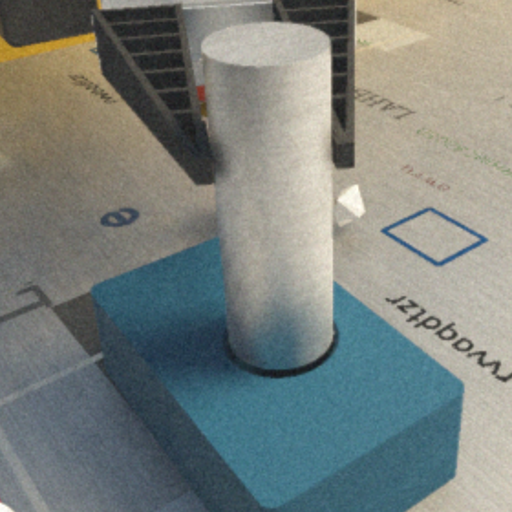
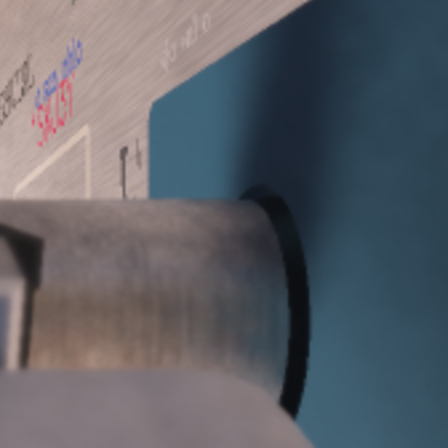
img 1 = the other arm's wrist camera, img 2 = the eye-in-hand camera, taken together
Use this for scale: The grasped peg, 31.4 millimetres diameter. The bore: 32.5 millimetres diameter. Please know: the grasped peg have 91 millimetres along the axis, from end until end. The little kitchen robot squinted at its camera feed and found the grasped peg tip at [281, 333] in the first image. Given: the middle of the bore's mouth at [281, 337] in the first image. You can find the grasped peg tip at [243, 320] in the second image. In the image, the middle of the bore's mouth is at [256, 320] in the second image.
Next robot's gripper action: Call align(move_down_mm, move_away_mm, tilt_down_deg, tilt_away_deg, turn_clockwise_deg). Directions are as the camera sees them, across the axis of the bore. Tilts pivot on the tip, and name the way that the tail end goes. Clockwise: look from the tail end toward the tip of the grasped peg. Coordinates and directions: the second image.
align(0.0, -0.2, 0, 0, 0)
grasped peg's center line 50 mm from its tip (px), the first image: [273, 189]
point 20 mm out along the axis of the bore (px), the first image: [278, 283]
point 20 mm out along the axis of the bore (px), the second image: [101, 319]
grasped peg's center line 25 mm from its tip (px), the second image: [49, 319]
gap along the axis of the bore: 1.6 mm
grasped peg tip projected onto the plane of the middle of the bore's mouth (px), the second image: [255, 320]
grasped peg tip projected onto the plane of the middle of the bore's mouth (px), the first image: [281, 337]

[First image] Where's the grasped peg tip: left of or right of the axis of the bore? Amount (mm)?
right, 0.1 mm
